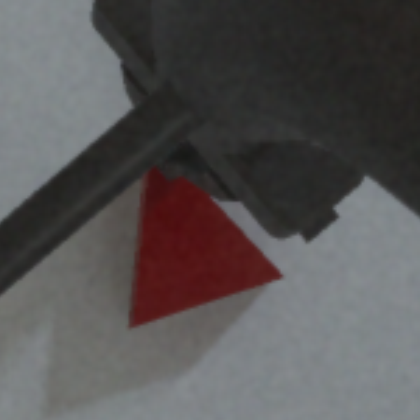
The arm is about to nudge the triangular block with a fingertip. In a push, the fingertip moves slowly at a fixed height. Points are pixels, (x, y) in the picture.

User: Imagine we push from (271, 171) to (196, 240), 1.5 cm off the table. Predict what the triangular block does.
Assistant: It slides along with almost no turn.
